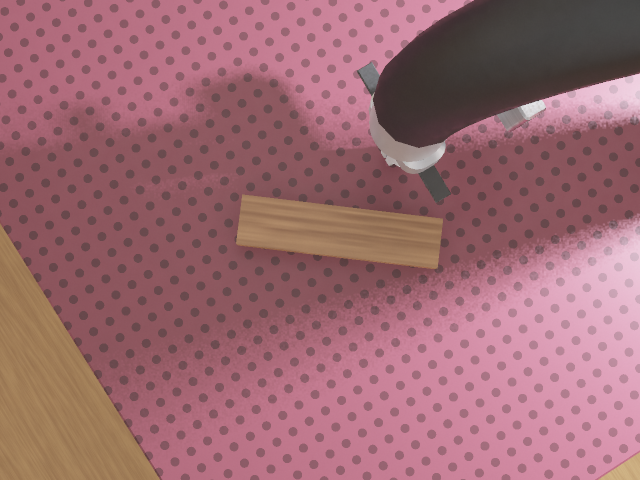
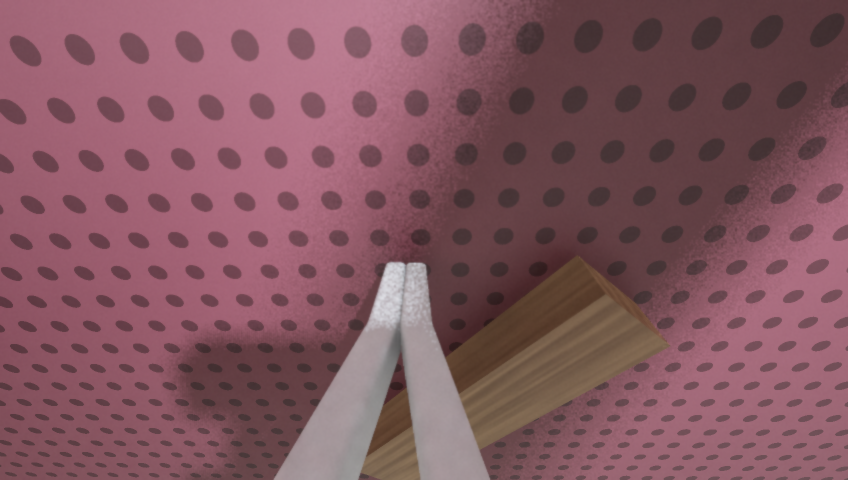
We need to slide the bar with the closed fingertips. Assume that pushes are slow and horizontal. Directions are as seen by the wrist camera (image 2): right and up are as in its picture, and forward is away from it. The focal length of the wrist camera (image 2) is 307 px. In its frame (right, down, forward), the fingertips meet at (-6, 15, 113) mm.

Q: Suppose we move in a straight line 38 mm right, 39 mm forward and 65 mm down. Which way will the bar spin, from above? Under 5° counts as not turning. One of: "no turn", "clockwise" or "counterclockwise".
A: clockwise
